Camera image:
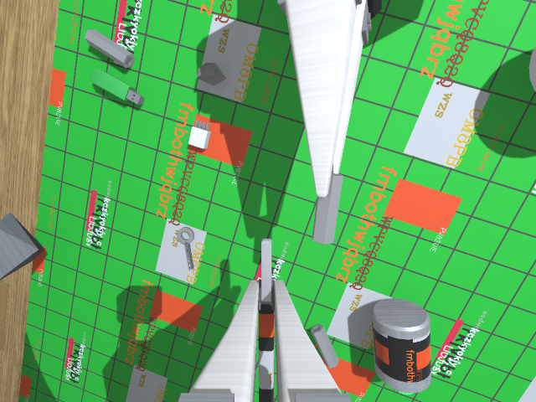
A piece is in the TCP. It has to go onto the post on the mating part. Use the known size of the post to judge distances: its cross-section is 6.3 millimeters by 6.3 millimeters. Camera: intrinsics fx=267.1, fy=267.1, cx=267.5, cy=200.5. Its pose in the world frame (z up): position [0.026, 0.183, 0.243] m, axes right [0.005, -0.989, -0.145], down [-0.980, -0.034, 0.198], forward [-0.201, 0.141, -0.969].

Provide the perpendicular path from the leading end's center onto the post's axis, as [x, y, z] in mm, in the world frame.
[0.0, 33.9, 2.3]
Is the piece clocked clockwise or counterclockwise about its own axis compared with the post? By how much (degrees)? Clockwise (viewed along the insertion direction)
Clockwise, 30.2°
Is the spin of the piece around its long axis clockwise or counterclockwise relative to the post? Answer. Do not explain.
Clockwise
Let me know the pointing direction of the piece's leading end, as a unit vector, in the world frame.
[-1.00, 0.08, -0.01]
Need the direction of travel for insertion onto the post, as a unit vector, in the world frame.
[-1.00, 0.00, -0.01]
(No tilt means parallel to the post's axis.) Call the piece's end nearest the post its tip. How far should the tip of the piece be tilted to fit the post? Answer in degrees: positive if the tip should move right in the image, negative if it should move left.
+4.6°
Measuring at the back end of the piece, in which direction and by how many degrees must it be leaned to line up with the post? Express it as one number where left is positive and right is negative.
+4.6°
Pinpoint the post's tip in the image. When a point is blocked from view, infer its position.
x=266, y=239
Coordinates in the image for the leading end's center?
x=322, y=240
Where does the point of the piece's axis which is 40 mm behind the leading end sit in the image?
x=331, y=175
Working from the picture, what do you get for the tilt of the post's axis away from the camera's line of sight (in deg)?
69.4°
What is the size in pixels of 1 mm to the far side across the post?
0.6
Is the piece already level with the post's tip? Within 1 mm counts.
Yes
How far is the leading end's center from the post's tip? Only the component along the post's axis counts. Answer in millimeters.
0.6 mm
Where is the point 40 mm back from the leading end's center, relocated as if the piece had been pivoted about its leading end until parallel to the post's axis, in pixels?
x=325, y=174
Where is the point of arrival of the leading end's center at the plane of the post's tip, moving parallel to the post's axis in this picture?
x=322, y=241
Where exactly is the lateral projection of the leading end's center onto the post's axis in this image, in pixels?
x=266, y=238
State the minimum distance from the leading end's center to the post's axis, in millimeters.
34.0 mm
